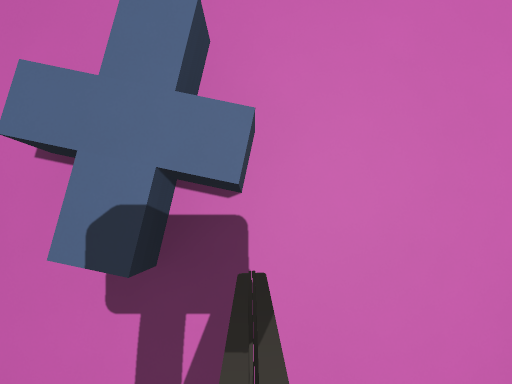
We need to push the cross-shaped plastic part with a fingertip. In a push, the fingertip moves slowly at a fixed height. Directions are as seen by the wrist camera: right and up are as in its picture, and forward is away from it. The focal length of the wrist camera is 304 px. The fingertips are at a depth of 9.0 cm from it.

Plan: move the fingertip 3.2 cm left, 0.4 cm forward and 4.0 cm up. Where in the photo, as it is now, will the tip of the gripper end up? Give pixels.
(149, 148)

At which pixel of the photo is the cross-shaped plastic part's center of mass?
(142, 132)

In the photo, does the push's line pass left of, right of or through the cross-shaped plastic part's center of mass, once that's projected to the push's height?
Through it

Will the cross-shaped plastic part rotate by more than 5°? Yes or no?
No

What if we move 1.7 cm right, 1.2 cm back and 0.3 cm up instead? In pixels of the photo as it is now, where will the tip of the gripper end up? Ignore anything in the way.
(318, 284)
